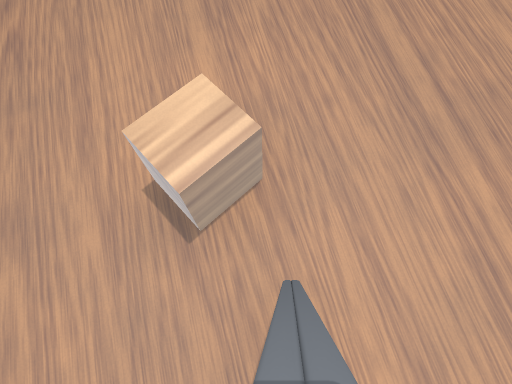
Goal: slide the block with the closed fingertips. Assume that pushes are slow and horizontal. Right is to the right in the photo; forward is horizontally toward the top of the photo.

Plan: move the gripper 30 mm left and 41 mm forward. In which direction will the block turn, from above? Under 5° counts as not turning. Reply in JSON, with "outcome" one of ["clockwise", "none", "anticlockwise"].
{"outcome": "none"}

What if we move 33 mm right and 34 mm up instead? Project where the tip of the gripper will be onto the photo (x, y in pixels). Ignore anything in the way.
(406, 269)
